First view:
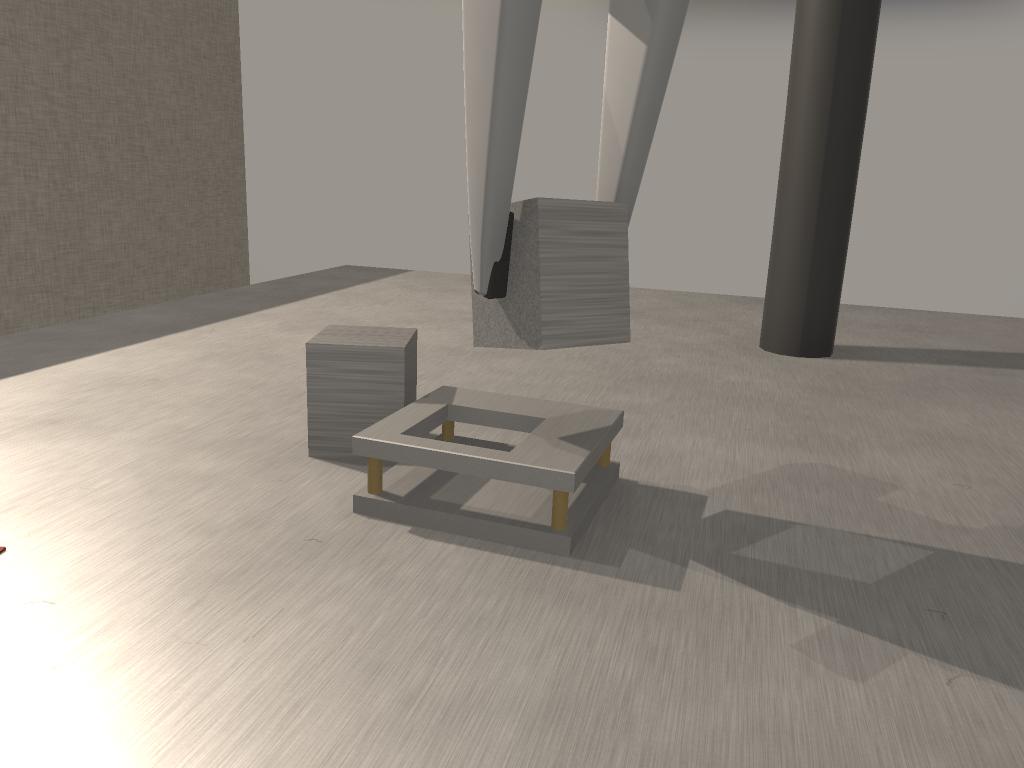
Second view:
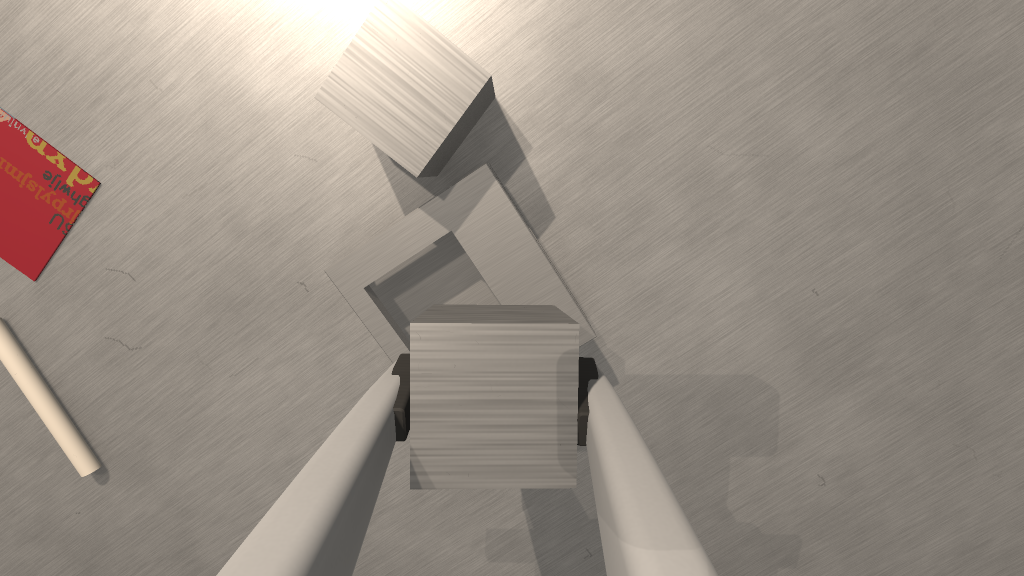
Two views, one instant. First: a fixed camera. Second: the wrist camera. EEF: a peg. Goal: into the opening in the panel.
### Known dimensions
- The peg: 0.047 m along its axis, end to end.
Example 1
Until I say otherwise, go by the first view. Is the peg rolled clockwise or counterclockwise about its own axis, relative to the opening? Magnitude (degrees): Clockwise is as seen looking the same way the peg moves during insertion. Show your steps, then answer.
Across its leading end, its midline runs from x=506, y=348 to x=592, y=341
Matched to the opening, that would run from x=533, y=348 to x=566, y=341
So it's rolled about 34° clockwise
Answer: clockwise, 34°
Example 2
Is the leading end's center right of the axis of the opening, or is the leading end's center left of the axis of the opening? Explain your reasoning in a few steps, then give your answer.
Leading end at x=550, y=344, opening at x=476, y=425
Gap along the axis ≈ 29.7 mm
Pushed straight in, it lands at x=546, y=425
Its miss has a component of 70.3 px right
Scale that way ≈ 2.81 px/mm
Offset = 70.3 / 2.81 = 25.0 mm
Answer: right
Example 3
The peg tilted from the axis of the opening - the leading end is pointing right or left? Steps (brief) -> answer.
Leading end at x=550, y=344
30 mm back along its center line: x=548, y=257
If it were straight, that would be at x=555, y=258
The difference has a component of 6.9 px left
At about 2.92 px/mm, that's 6.9 / 2.92 = 2.4 mm
Its rear end leans asin(2.4 / 30) = 5° that way, so its leading end points right
Answer: right
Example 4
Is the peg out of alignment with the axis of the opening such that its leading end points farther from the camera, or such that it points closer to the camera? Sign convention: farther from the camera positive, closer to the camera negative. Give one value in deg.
-9
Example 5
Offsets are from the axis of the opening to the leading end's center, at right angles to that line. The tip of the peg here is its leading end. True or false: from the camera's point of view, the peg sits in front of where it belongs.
False
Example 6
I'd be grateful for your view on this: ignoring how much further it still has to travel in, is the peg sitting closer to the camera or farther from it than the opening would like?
farther
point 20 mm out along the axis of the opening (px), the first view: x=477, y=371
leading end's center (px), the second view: x=493, y=364
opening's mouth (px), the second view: x=437, y=303
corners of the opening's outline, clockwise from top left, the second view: x=363, y=288, x=451, y=230, x=510, y=318, x=424, y=371
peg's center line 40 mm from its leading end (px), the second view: x=494, y=398
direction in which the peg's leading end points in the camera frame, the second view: [-0.04, -0.06, 1.00]
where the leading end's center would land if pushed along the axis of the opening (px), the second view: x=496, y=335
